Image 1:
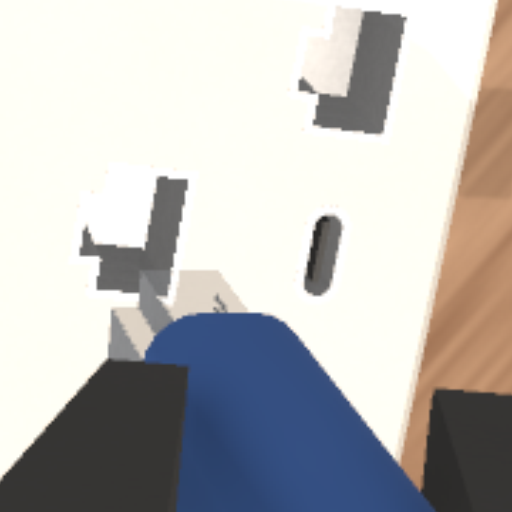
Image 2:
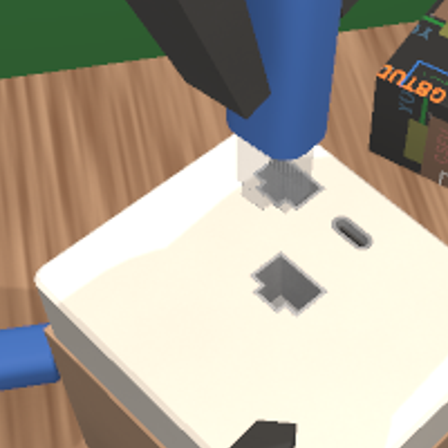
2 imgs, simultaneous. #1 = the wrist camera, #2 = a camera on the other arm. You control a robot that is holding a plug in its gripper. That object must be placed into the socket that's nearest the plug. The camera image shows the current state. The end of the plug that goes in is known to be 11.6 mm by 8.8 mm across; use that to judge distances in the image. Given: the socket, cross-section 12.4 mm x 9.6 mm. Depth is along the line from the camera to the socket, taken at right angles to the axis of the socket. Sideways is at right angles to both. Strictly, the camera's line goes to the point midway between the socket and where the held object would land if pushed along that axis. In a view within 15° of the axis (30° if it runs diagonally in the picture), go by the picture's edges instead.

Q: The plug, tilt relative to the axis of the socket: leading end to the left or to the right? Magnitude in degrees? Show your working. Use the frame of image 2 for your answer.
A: Leading end at (272, 186)
30 mm back along its center line: (280, 57)
If it were straight, that would be at (271, 64)
The difference has a component of 9.4 px to the right
At about 6.5 px/mm, that's 9.4 / 6.5 = 1.4 mm
Its back end leans asin(1.4 / 30) = 3° that way, so its leading end points to the left
Final answer: left, 3 degrees

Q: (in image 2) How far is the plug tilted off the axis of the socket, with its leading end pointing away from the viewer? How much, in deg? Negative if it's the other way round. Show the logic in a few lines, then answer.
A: Leading end at (272, 186)
30 mm back along its center line: (280, 57)
If it were straight, that would be at (271, 64)
The difference has a component of 7.1 px away from the viewer
At about 4.63 px/mm, that's 7.1 / 4.63 = 1.5 mm
Its back end leans asin(1.5 / 30) = 3° that way, so its leading end points toward the viewer
Final answer: -3

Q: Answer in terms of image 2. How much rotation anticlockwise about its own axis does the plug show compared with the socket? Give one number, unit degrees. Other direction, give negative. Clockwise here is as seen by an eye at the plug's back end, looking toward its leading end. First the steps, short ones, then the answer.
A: Across its leading end, its midline runs from (248, 170) to (297, 204)
Matched to the socket, that would run from (250, 168) to (295, 205)
So it's rolled about 5° anticlockwise
Final answer: 5

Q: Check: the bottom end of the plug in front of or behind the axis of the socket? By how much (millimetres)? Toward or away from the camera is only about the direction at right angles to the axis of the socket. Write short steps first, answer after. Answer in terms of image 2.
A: Image 2: leading end at (272, 186), socket at (288, 283)
Image 1: leading end at (172, 333), socket at (141, 234)
Let g be the gap along the axis, d the offset away from image 2's camera, and s the offset to the right in image 2
s ≈ -3.0 mm
In image 2 it looks 17.2 mm out along the axis: 0.55 g + 0.83 d + 0.01 s = 17.2
In image 1 it looks -1.2 mm across the axis (right is positive): 0.98 d + 0.21 s = -1.2
Solving: g = 32.2 mm, d = -0.6 mm
Final answer: in front, 0.6 mm

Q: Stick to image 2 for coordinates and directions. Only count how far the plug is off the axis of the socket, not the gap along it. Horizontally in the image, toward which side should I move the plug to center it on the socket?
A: The right.

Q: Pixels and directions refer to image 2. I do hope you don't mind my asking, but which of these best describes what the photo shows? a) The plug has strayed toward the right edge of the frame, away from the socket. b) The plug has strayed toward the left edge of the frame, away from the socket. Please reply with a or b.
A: b

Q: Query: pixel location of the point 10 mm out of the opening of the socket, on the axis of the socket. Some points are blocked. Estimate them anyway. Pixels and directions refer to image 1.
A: (157, 268)

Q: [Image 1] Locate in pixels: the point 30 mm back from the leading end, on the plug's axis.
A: (270, 487)

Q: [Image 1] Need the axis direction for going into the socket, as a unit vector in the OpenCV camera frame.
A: [-0.20, -0.25, 0.95]

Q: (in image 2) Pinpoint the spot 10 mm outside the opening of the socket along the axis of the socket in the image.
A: (288, 255)

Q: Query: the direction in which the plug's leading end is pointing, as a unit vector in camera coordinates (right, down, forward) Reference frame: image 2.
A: [-0.11, 0.59, 0.80]

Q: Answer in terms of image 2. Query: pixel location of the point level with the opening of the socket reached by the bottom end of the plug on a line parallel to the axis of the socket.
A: (273, 286)

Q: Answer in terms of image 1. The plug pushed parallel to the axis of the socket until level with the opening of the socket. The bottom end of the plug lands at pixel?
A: (118, 215)
